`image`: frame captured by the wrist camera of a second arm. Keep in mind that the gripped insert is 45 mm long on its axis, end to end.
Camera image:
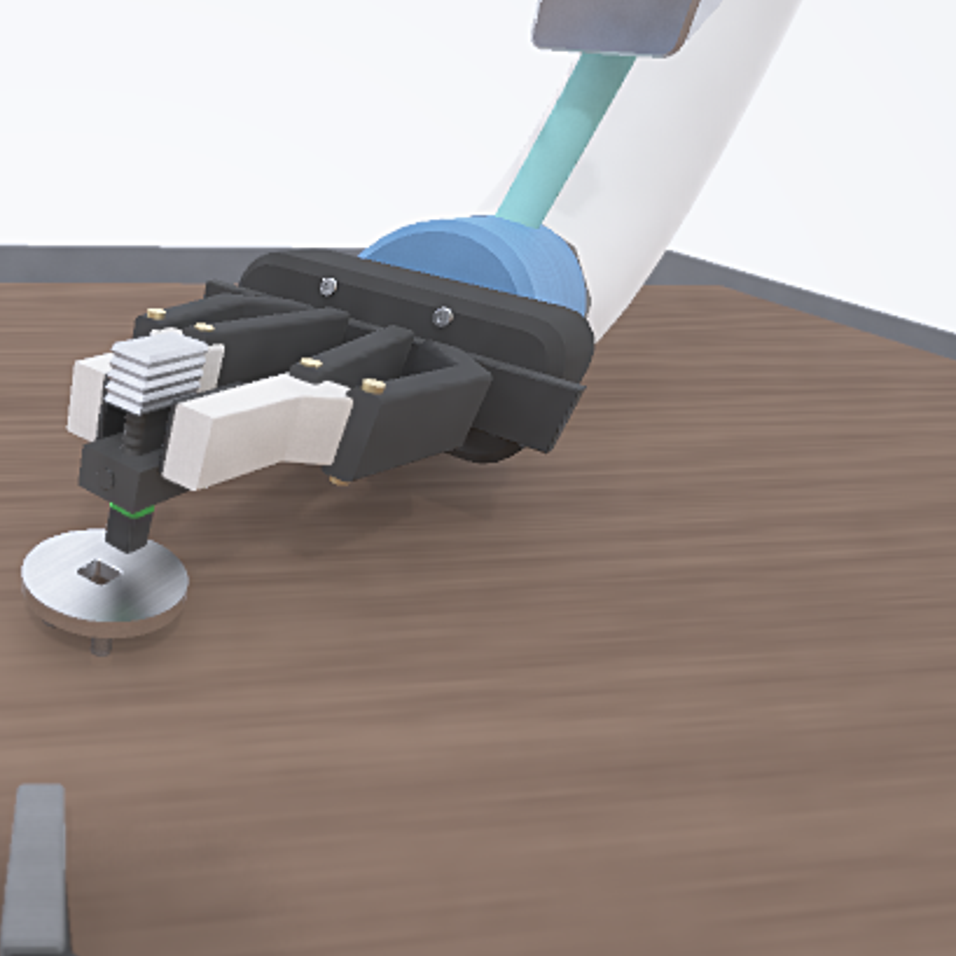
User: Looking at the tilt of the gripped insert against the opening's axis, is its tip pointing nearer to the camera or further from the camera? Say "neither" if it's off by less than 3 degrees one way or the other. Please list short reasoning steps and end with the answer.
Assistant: Tip at (125, 543)
30 mm back along its center line: (148, 418)
If it were straight, that would be at (139, 419)
The difference has a component of 1.9 px further from the camera
At about 1.86 px/mm, that's 1.9 / 1.86 = 1.0 mm
Its tail end leans asin(1.0 / 30) = 2° that way, so its tip points nearer to the camera
Answer: neither

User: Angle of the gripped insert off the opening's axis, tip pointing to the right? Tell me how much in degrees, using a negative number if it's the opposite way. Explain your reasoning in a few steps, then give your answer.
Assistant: Tip at (125, 543)
30 mm back along its center line: (148, 418)
If it were straight, that would be at (139, 419)
The difference has a component of 9.1 px to the right
At about 4.79 px/mm, that's 9.1 / 4.79 = 1.9 mm
Its tail end leans asin(1.9 / 30) = 4° that way, so its tip points to the left
Answer: -4

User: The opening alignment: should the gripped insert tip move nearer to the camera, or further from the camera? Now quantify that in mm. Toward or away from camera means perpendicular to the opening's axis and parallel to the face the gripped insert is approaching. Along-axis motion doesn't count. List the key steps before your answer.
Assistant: Tip at (125, 543), opening at (99, 572)
Gap along the axis ≈ 6.0 mm
Pushed straight in, it lands at (123, 564)
Its miss has a component of 9.4 px further from the camera
Scale that way ≈ 2.3 px/mm
Offset = 9.4 / 2.3 = 4.1 mm
Answer: nearer, 4.1 mm

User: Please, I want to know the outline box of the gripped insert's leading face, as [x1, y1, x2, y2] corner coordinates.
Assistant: [102, 531, 148, 555]

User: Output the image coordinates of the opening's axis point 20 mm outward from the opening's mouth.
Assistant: (106, 495)

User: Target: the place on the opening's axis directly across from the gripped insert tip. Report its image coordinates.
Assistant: (101, 550)
